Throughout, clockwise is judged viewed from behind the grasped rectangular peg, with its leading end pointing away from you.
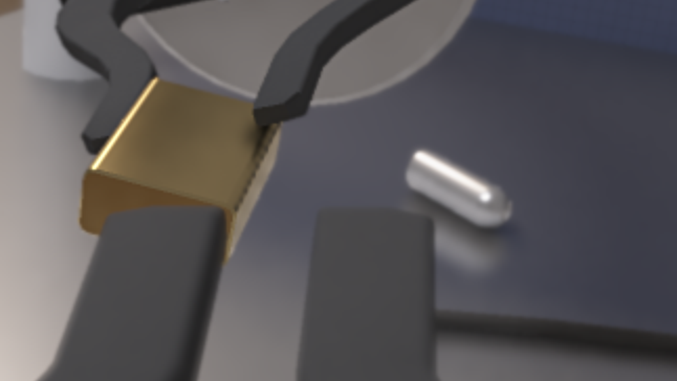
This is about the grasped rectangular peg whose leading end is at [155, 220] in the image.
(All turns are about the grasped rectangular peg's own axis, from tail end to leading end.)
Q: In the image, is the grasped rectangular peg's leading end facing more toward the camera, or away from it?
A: Toward

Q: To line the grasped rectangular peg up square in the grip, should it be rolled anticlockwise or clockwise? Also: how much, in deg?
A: 26.5° clockwise
